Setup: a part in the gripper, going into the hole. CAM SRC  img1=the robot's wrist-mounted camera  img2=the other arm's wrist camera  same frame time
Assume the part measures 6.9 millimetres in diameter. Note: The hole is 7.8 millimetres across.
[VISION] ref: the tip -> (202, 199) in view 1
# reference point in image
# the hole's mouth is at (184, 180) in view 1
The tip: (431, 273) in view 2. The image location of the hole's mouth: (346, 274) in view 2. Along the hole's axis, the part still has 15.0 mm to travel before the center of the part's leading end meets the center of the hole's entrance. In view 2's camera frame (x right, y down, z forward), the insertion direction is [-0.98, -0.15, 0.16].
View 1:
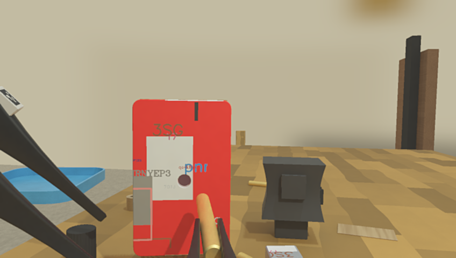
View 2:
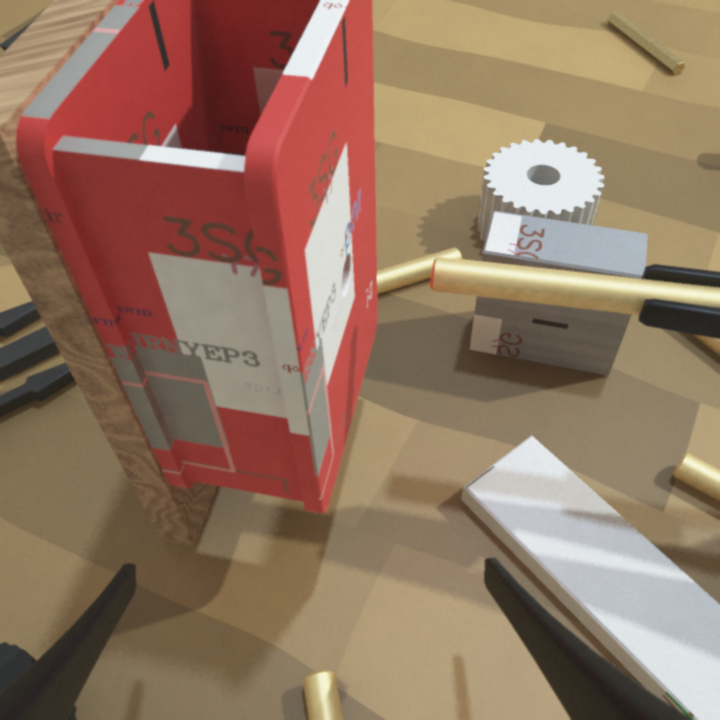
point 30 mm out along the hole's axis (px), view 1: (182, 194)
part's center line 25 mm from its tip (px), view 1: (205, 213)
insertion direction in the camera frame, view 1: [-0.10, -0.07, 0.99]
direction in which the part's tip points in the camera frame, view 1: [-0.13, -0.07, 0.99]
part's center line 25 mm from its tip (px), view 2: (558, 287)
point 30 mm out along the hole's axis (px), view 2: (506, 296)
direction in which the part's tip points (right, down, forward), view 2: [-0.98, -0.13, 0.14]
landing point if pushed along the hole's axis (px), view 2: (359, 263)
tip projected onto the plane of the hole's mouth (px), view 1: (201, 192)

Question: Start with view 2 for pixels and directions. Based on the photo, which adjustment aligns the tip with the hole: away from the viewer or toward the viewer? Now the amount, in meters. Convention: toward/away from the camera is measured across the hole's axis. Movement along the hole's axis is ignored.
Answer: 0.0122 m toward

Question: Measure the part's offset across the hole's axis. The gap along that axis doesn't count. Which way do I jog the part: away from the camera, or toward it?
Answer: toward

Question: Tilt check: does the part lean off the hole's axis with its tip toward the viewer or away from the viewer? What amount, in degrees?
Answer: 1.1° toward

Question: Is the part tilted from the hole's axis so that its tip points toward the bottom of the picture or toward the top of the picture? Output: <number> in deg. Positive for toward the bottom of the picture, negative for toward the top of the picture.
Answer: 1.1

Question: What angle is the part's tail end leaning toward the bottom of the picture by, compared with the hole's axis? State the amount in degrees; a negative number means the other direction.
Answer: -1.1

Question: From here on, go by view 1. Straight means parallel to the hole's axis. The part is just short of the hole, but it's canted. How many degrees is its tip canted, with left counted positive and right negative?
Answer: +1.6°

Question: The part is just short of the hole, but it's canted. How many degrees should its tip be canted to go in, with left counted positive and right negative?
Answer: -1.6°
